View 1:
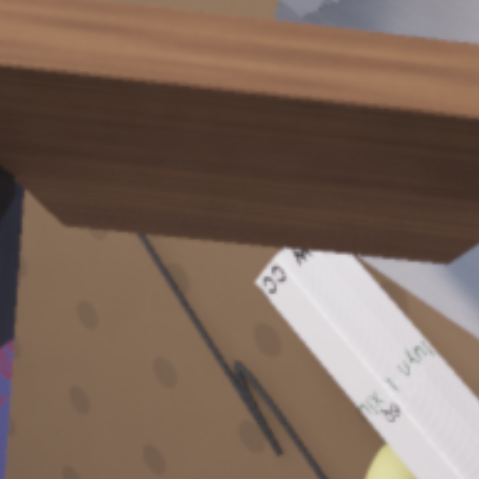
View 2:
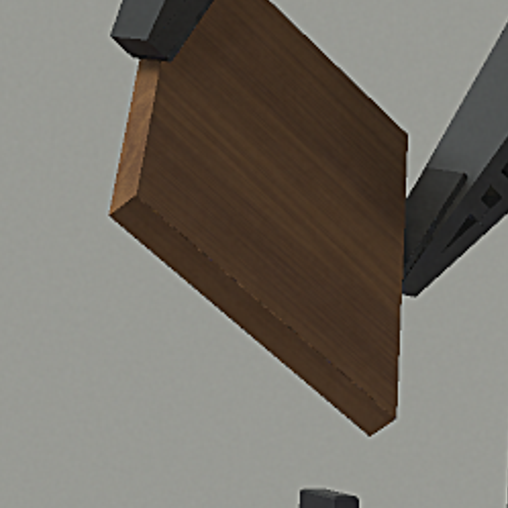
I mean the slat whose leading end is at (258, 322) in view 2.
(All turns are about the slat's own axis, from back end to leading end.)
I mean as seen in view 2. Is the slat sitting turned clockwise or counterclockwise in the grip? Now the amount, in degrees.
counterclockwise, 5 degrees
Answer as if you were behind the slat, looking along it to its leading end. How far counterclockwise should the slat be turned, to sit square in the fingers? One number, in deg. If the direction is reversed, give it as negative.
5
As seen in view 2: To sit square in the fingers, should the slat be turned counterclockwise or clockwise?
clockwise
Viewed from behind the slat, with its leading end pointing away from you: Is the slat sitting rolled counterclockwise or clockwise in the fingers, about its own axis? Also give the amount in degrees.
clockwise, 5 degrees
